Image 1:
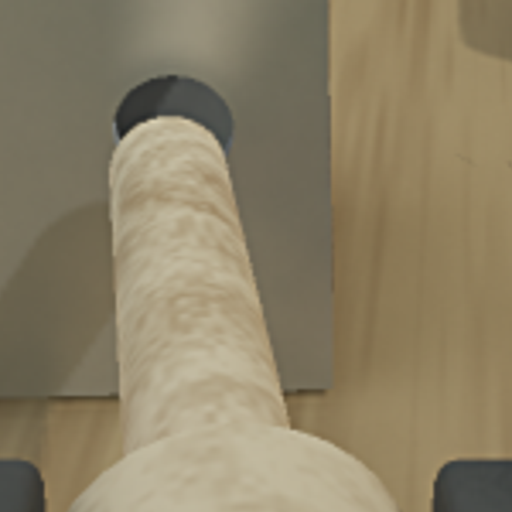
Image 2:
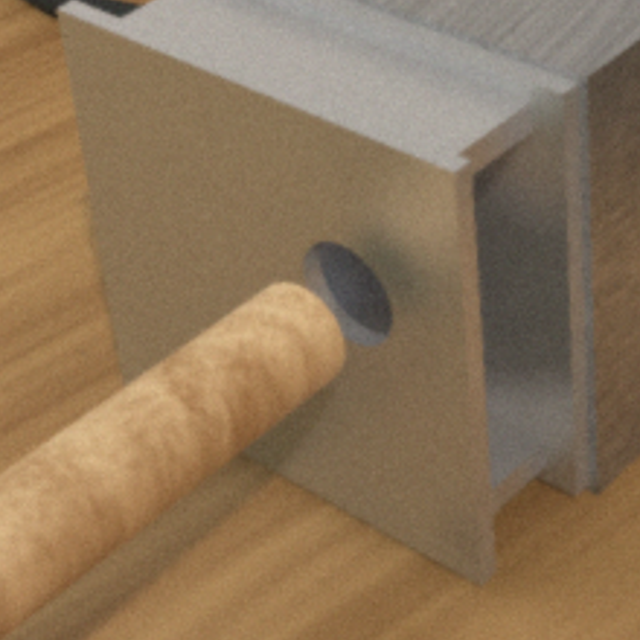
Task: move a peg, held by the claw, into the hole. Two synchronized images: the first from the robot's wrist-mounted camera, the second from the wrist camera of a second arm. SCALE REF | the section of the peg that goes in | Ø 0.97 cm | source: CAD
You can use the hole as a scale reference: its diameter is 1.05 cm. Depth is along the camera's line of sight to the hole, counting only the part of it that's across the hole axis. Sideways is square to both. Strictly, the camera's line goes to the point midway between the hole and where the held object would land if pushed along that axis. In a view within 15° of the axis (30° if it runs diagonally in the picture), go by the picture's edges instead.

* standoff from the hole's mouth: 5.5 mm
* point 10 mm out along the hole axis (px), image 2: (267, 353)
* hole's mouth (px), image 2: (347, 294)
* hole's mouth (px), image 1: (173, 130)
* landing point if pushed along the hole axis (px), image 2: (345, 299)
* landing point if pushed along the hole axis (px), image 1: (170, 137)
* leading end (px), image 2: (302, 331)
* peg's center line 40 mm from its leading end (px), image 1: (208, 448)
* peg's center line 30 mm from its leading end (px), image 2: (58, 512)
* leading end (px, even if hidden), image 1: (167, 170)
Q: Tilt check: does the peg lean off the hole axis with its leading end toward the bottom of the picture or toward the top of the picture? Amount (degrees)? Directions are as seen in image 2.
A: 0 degrees
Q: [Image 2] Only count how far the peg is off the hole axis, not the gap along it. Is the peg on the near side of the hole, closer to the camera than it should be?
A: No
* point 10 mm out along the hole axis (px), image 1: (168, 190)
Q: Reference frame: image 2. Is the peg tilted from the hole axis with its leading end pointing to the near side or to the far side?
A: far side
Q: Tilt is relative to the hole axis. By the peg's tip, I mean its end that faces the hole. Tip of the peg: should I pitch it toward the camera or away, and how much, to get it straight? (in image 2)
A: Toward, 9°
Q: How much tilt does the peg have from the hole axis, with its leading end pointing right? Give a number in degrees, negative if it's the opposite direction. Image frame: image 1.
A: -5
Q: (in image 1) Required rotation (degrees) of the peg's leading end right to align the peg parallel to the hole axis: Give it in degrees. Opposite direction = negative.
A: 5
